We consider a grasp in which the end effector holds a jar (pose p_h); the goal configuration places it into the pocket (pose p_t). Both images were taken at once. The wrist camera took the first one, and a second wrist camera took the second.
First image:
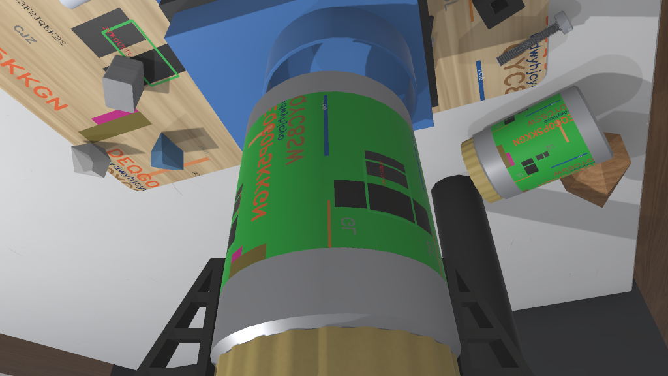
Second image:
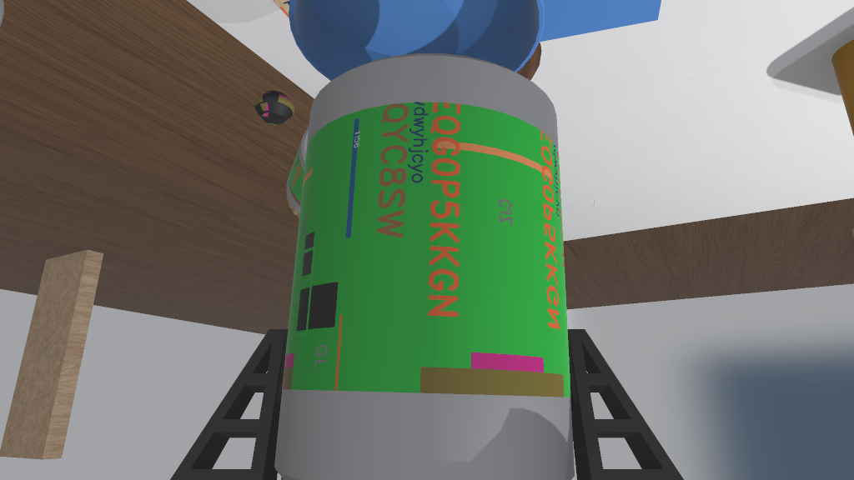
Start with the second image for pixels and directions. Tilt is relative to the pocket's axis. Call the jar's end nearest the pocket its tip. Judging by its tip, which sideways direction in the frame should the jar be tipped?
Left

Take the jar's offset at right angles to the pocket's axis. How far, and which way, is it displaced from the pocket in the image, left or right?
4.4 mm right

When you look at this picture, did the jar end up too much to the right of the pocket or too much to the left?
right

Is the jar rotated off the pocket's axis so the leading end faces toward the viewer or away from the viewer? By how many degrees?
2° toward

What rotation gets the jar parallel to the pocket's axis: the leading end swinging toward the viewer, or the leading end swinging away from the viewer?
Away

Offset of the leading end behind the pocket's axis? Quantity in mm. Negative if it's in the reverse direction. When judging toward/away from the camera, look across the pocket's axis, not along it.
5.5

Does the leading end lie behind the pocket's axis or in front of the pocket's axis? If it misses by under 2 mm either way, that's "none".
Behind
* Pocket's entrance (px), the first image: (340, 107)
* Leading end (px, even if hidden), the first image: (329, 137)
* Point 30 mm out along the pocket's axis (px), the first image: (340, 157)
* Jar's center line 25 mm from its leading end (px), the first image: (331, 185)
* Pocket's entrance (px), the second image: (417, 36)
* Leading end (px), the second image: (433, 123)
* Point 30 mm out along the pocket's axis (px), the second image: (416, 132)
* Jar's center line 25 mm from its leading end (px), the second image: (430, 210)
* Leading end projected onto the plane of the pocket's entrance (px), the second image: (432, 49)
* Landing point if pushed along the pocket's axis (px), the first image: (330, 97)
